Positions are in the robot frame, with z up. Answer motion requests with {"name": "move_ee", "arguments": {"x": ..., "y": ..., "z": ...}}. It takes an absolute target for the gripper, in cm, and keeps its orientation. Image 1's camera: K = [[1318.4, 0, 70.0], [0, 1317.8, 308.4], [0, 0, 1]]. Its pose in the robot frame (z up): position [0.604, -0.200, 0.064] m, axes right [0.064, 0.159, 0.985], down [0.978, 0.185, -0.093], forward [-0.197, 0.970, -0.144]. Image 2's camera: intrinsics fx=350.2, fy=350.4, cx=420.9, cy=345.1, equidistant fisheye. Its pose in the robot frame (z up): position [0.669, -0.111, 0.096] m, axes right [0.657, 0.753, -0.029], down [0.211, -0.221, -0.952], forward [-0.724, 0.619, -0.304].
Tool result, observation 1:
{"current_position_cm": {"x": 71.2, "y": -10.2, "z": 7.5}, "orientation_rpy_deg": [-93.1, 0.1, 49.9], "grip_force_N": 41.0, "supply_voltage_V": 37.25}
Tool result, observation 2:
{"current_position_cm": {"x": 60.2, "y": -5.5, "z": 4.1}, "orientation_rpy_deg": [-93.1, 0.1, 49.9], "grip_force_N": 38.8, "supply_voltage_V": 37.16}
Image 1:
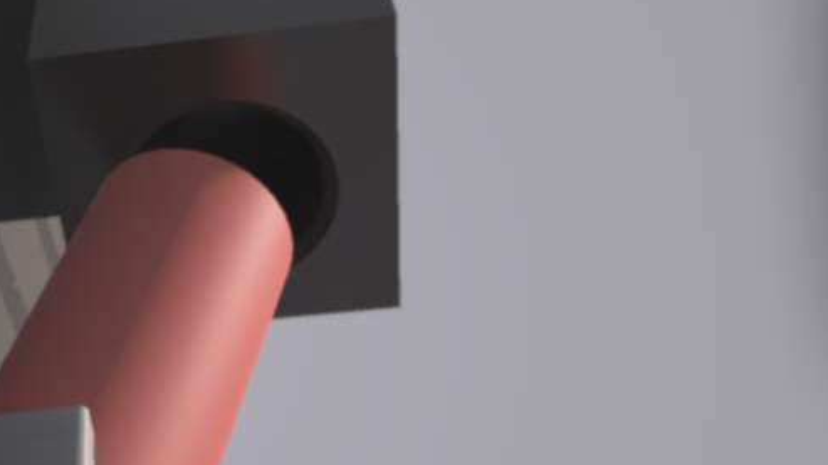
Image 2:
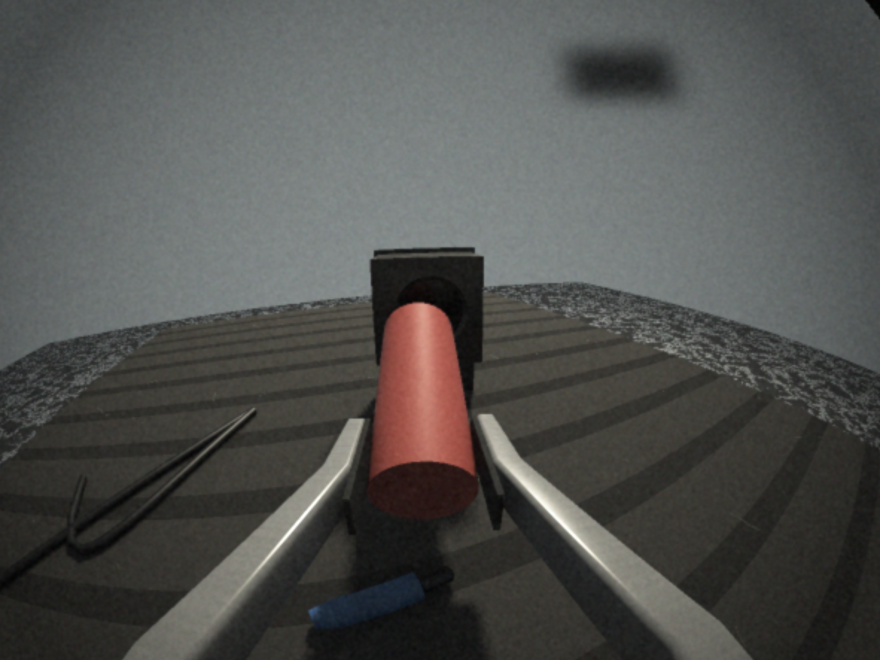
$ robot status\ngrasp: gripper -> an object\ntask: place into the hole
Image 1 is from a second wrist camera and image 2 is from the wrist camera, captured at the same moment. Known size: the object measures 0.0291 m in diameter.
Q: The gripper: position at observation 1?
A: {"x": 71.2, "y": -10.2, "z": 7.5}
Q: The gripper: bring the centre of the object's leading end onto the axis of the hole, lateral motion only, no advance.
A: {"name": "move_ee", "arguments": {"x": 60.6, "y": -5.0, "z": 4.6}}
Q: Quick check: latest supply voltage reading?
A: 37.16 V
